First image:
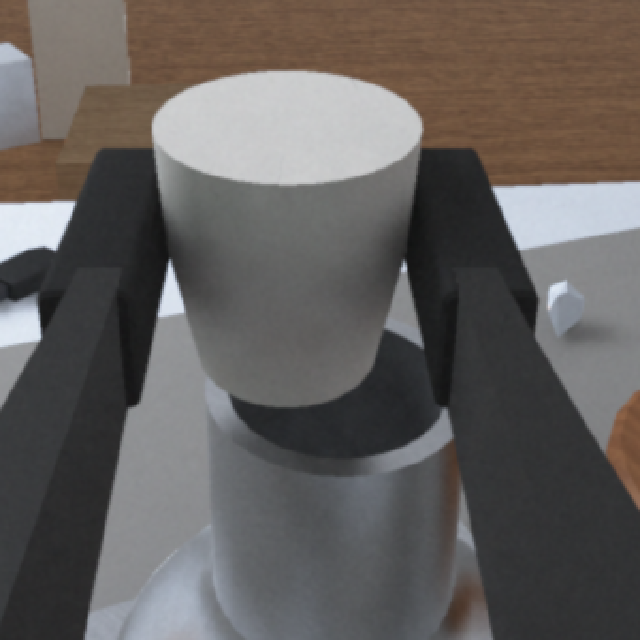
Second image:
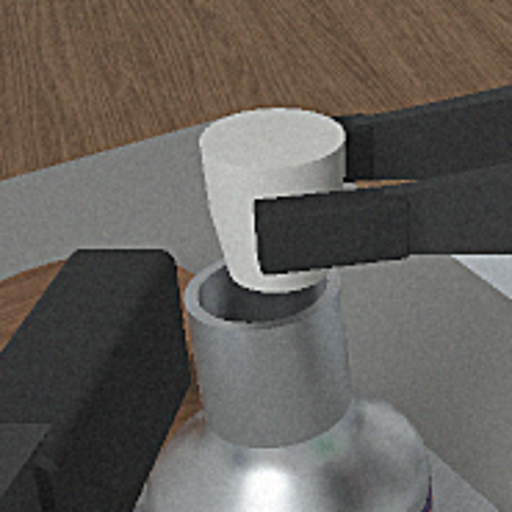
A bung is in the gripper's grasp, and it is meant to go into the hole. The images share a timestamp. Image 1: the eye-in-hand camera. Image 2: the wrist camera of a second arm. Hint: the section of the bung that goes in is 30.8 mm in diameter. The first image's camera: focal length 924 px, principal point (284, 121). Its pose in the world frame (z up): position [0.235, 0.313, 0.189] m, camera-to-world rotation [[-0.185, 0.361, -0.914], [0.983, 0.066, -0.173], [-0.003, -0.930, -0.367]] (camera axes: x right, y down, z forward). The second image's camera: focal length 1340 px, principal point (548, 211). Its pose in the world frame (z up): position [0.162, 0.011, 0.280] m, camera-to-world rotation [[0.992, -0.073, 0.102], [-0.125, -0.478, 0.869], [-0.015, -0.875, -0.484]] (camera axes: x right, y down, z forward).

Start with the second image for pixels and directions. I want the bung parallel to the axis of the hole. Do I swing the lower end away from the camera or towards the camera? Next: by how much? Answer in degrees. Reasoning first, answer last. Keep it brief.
Lower end at (280, 265)
30 mm back along its center line: (273, 153)
If it were straight, that would be at (266, 154)
The difference has a component of 0.4 px away from the camera
At about 1.89 px/mm, that's 0.4 / 1.89 = 0.2 mm
Its rear end leans asin(0.2 / 30) = 0° that way
=> 0 deg
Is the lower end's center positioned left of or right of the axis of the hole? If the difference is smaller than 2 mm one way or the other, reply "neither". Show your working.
Lower end at (280, 265), hole at (262, 287)
Gap along the axis ≈ 9.5 mm
Pushed straight in, it lands at (285, 299)
Its miss has a component of 20.6 px right
Scale that way ≈ 4.15 px/mm
Offset = 20.6 / 4.15 = 5.0 mm
=> right
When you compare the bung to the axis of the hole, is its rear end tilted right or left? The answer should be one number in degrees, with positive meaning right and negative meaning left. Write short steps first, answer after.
Lower end at (280, 265)
30 mm back along its center line: (273, 153)
If it were straight, that would be at (266, 154)
The difference has a component of 7.6 px right
At about 4.43 px/mm, that's 7.6 / 4.43 = 1.7 mm
Its rear end leans asin(1.7 / 30) = 3° that way, so its lower end points left
=> 3
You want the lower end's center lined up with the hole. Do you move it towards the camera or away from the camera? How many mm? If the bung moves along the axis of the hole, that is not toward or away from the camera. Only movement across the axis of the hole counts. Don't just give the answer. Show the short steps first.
The second image: lower end at (280, 265), hole at (262, 287)
The first image: lower end at (286, 345), hole at (336, 382)
Let g be the gap along the axis, d the offset away from the second image's camera, and s the offset to the right in the second image
s ≈ 4.9 mm
In the second image it looks 4.5 mm out along the axis: 0.86 g + 0.52 d = 4.5
In the first image it looks -6.9 mm across the axis (right is positive): 1.0 d = -6.9
Solving: g = 9.4 mm, d = -6.9 mm
=> 6.9 mm away
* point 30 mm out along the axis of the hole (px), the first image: (340, 197)
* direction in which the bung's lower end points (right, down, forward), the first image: [0.00, 0.91, 0.42]
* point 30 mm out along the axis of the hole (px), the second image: (247, 180)
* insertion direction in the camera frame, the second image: [0.01, 0.88, 0.48]
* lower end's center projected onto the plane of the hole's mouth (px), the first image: (286, 402)
